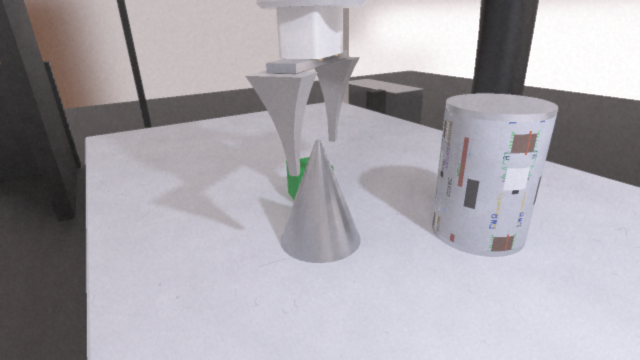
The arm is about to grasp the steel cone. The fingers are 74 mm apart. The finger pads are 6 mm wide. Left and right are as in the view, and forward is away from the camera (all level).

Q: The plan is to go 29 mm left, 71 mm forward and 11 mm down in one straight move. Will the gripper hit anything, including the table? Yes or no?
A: No
